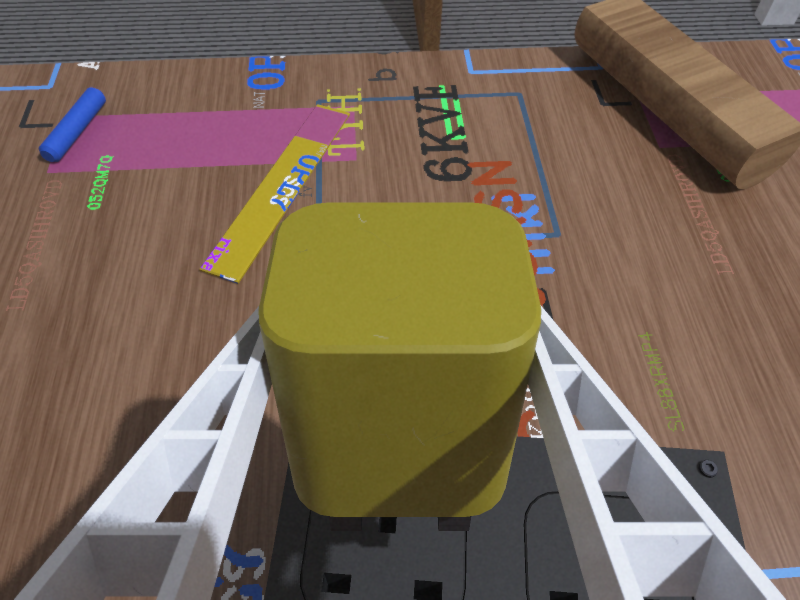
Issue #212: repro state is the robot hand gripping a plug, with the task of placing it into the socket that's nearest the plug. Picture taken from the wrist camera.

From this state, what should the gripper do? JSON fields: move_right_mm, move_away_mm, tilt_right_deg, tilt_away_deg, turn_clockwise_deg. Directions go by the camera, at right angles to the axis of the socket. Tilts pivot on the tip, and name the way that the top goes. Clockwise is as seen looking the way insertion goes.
{"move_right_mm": -3.2, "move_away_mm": -5.8, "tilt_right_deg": 1, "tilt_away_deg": -10, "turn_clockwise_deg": 4}

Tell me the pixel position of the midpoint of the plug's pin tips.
(399, 482)

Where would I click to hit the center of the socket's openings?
(385, 546)

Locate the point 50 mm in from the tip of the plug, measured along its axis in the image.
(399, 324)

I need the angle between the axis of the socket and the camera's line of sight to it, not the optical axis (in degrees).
15 deg

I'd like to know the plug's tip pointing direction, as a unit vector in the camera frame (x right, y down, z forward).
[0.00, 0.71, 0.70]

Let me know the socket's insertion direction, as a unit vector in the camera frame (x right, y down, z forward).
[-0.01, 0.58, 0.82]

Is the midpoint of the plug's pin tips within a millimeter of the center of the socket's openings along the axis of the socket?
No

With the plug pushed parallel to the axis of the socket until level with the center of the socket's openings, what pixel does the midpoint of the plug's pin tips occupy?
(398, 522)

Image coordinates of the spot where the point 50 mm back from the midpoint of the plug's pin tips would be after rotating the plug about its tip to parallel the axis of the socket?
(403, 368)

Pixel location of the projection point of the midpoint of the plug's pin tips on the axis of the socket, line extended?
(384, 508)
